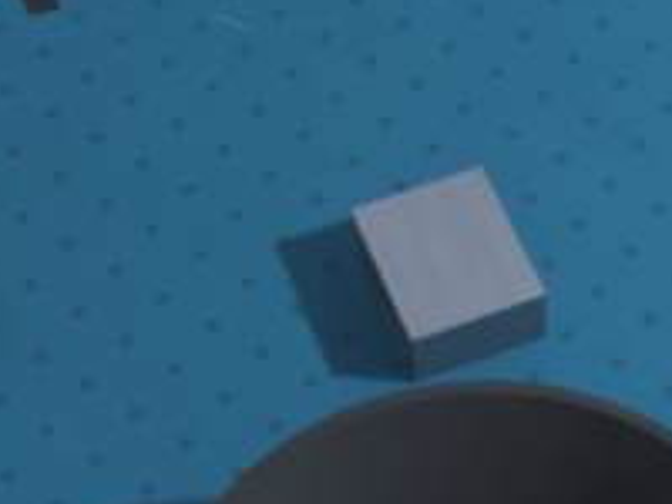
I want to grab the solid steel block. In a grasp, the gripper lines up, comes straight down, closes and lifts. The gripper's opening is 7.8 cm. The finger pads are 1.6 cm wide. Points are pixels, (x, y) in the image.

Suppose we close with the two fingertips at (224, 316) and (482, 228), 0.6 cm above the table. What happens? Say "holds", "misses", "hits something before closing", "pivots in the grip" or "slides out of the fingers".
hits something before closing
